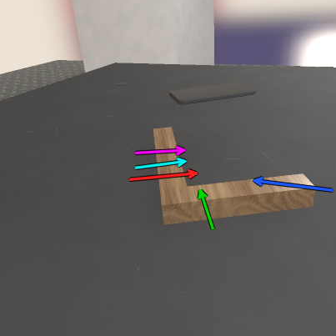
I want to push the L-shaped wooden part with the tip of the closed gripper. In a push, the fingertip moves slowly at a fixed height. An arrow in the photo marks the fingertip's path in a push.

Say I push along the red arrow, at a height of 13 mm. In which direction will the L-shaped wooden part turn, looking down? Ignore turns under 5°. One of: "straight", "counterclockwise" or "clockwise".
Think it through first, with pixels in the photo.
The push goes from (130, 179) to (195, 173).
In the photo, it goes mostly right.
The center of mass is at (195, 175).
The push's line passes through the center of mass.
Pushing right, through the center of mass, slides it with almost no turn.
Answer: straight
